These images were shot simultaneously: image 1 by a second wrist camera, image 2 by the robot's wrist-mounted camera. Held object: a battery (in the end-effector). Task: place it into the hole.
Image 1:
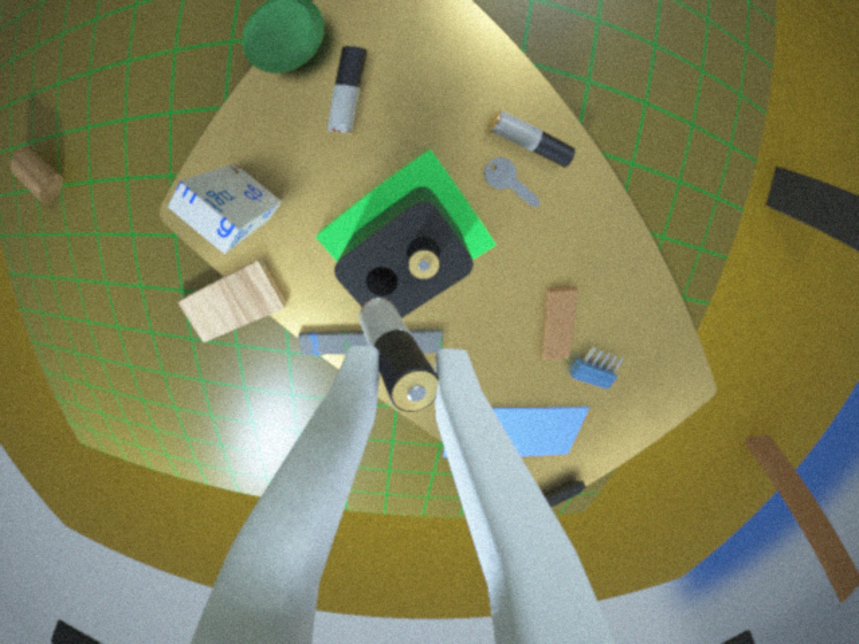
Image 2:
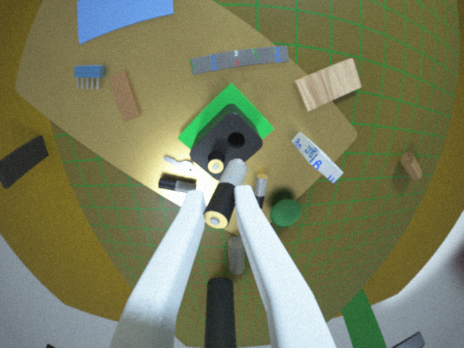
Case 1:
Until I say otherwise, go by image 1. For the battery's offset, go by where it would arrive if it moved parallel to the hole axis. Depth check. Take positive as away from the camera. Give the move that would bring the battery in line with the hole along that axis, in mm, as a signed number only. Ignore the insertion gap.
+4.5
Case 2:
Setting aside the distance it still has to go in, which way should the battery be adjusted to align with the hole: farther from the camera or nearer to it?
Farther
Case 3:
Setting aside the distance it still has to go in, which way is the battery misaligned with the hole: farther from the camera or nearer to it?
Nearer
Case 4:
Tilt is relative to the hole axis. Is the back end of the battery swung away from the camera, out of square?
No
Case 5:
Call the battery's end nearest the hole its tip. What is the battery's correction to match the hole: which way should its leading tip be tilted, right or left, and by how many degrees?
Right, 16 degrees
